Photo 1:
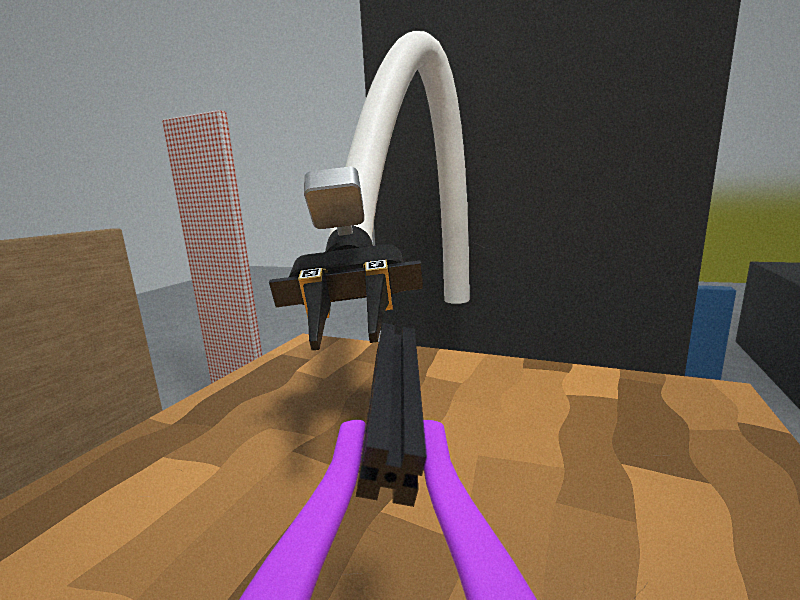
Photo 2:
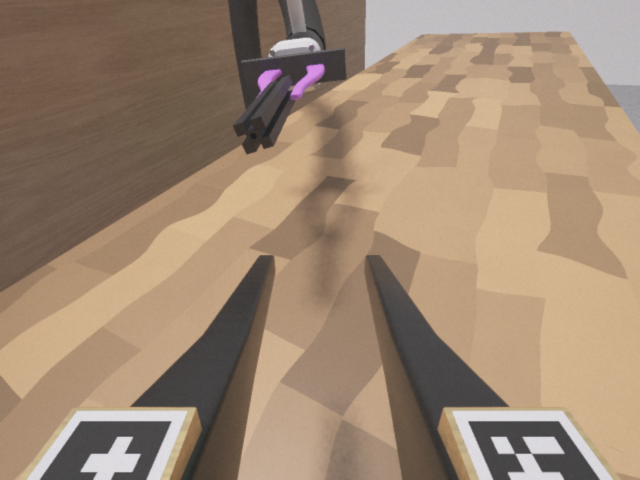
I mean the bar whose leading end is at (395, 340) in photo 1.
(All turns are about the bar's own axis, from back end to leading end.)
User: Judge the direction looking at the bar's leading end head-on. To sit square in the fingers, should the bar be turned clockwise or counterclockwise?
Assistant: clockwise

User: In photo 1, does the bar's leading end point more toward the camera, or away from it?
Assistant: away

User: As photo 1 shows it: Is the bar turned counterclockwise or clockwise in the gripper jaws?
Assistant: clockwise

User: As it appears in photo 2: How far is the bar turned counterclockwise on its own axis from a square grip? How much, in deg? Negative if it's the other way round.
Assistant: 12
